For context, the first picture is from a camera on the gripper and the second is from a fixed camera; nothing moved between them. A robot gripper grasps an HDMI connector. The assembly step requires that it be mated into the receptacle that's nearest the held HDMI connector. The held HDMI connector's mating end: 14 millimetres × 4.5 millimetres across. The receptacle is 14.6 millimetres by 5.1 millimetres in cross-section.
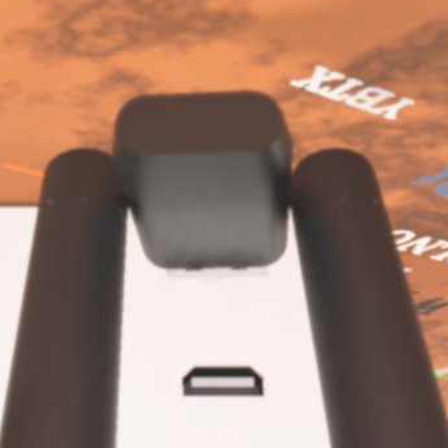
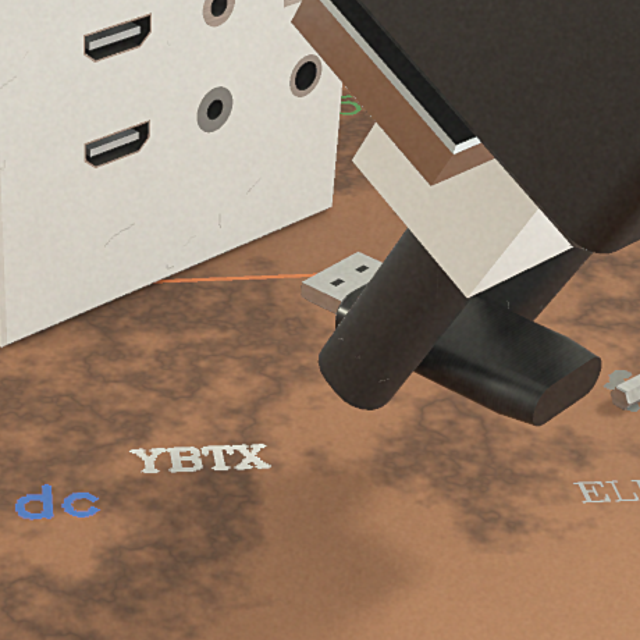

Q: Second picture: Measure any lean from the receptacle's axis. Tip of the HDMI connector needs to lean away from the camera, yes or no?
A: Yes
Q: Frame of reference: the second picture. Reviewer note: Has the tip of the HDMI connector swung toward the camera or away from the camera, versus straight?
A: The tip has swung 4° toward the camera.
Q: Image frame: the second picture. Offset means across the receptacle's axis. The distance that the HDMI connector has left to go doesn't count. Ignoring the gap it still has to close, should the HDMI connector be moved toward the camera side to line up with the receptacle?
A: Yes
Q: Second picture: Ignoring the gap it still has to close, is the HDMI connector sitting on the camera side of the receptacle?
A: No
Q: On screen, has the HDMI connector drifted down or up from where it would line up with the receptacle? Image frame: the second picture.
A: Down
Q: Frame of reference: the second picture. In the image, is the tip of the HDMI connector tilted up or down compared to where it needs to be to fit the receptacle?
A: down
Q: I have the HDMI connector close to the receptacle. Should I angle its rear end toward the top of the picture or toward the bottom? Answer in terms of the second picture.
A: Bottom
